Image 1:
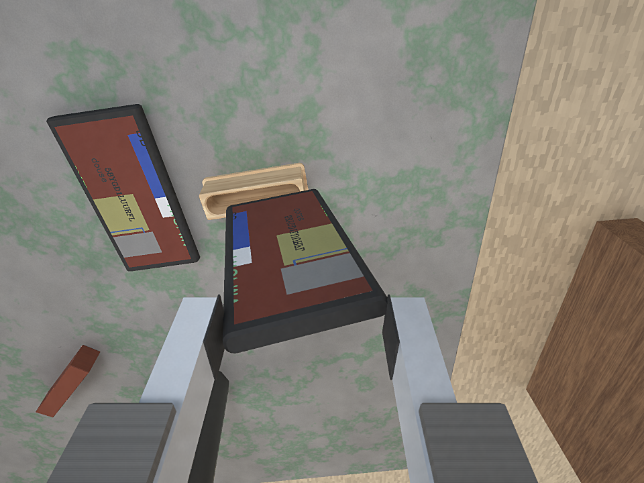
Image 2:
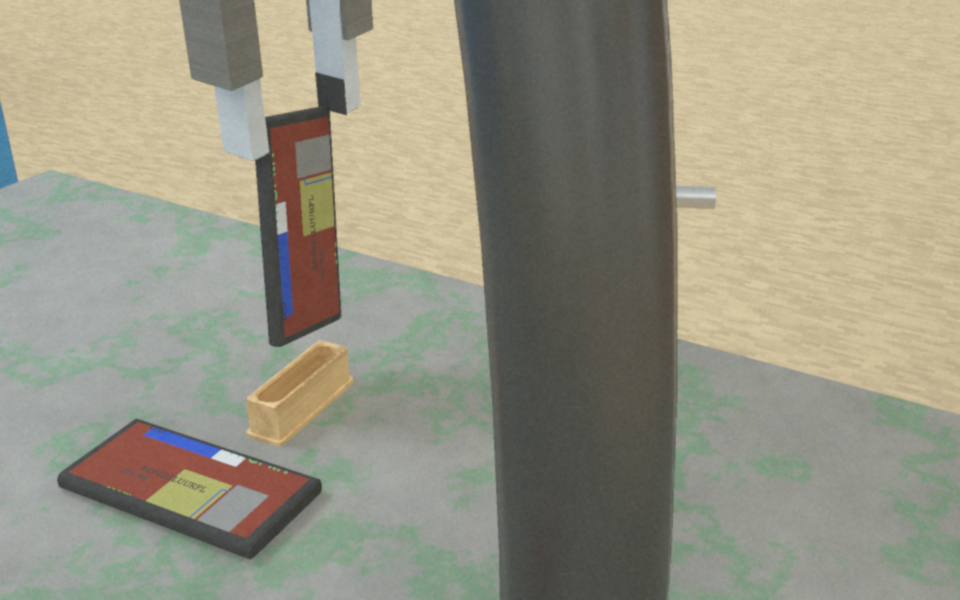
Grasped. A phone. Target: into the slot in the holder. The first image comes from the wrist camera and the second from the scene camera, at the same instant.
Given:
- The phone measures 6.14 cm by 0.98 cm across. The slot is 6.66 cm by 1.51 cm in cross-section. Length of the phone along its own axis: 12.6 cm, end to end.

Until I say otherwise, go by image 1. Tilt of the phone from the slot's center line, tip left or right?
left

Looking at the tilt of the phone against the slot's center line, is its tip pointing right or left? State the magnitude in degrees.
left, 7 degrees

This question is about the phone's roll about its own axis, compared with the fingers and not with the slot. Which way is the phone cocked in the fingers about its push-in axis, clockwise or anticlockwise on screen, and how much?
anticlockwise, 7°

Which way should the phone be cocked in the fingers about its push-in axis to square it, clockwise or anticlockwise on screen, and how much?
clockwise, 7°

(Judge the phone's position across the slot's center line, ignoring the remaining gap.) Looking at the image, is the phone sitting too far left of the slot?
No

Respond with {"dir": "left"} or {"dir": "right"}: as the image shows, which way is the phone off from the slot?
{"dir": "right"}

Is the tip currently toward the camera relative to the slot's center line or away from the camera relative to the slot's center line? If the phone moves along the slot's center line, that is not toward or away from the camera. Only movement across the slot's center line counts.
toward

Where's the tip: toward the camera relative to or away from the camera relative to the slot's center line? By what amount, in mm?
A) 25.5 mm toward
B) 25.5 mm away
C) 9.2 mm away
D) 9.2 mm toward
D

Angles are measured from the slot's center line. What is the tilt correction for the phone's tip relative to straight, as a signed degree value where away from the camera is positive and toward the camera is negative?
-9°

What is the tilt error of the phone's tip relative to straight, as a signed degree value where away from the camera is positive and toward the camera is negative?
+9°

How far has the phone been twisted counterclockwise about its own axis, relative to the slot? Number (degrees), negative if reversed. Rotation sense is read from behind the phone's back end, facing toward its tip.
-1
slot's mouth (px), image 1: (253, 200)
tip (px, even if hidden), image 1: (273, 203)
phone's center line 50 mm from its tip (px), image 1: (283, 235)
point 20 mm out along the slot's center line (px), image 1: (250, 214)
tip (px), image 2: (306, 331)
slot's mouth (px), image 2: (298, 371)
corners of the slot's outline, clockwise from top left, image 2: (252, 397), (320, 342), (341, 348), (274, 403)
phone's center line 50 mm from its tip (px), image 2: (301, 247)
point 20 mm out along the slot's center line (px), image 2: (295, 341)
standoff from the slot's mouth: 17.1 mm
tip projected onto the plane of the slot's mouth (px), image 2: (309, 357)
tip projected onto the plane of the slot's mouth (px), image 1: (274, 191)
